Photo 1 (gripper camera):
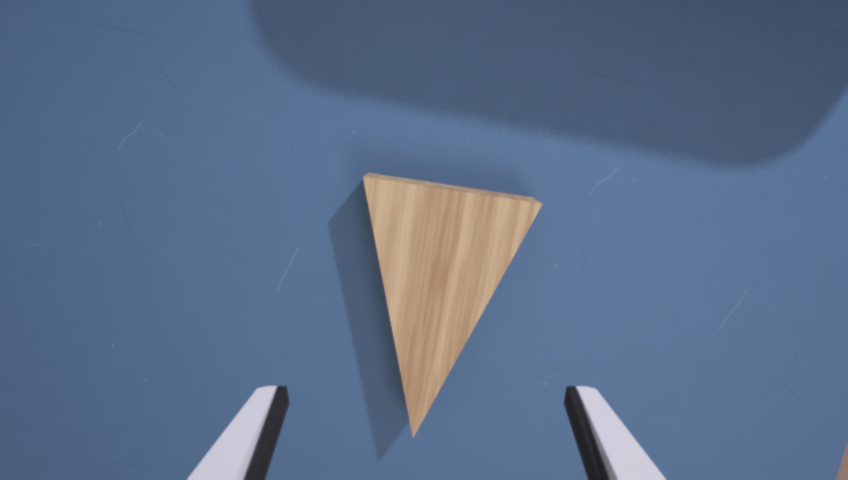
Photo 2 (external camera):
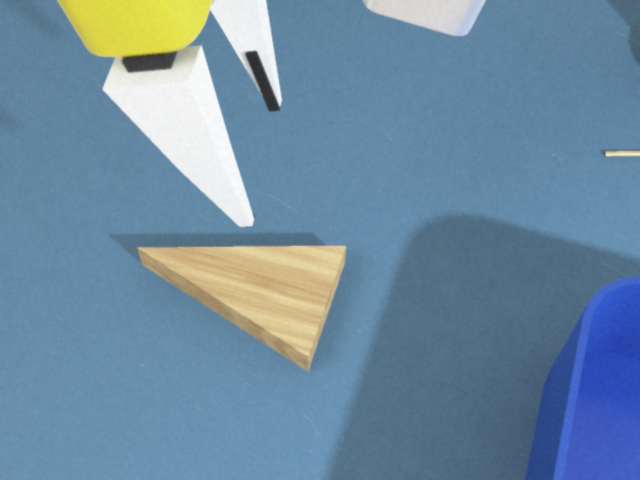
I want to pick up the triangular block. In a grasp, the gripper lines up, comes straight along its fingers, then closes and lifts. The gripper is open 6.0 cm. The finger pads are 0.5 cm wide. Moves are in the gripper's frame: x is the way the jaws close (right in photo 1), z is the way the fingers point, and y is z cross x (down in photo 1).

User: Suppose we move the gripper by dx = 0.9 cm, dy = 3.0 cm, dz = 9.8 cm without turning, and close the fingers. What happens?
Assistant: It's held firmly, and lifts cleanly.

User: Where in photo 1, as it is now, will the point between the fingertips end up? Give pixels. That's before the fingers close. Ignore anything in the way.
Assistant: (448, 274)

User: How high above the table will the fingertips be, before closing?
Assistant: 1.0 cm

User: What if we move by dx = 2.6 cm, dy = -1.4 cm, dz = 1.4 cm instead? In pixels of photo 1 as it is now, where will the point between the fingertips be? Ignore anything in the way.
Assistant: (538, 304)

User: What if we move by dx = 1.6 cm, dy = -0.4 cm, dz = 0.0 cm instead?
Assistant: (499, 378)

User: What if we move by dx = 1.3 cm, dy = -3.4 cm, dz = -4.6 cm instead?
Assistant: (546, 478)

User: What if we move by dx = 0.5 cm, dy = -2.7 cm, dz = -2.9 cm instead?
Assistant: (463, 403)

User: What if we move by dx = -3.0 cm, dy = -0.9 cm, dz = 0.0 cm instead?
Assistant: (285, 359)

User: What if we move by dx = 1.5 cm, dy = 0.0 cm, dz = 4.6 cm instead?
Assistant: (476, 279)

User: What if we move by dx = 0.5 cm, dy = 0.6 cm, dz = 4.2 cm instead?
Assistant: (442, 305)

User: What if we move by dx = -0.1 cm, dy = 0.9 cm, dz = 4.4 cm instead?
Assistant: (422, 310)
